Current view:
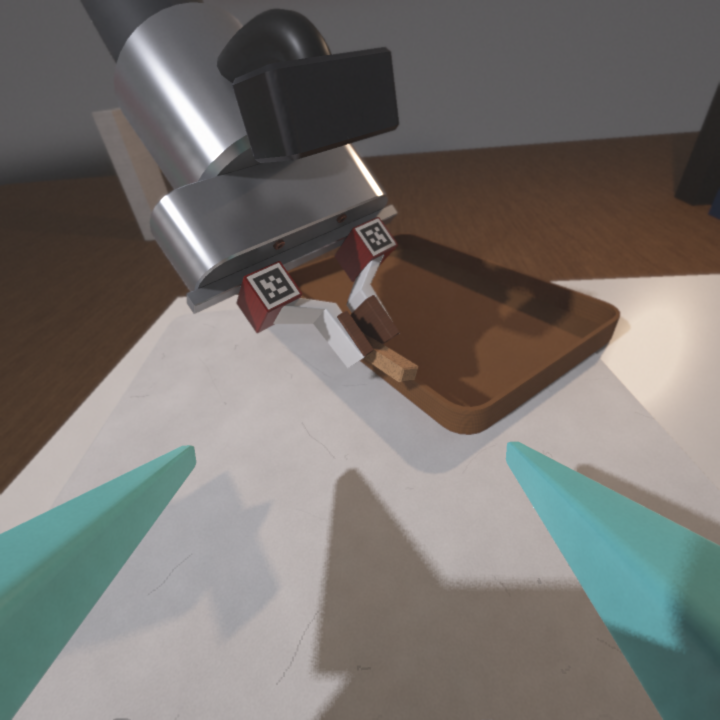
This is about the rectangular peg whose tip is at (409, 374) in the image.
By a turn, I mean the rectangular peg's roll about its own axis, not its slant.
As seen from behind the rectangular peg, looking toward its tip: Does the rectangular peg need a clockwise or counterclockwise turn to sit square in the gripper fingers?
clockwise

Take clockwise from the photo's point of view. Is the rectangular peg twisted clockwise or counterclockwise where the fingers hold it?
clockwise

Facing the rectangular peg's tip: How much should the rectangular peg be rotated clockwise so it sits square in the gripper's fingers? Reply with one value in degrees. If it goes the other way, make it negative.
-25.0

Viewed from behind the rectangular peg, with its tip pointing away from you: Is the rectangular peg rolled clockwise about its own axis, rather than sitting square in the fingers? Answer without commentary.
no
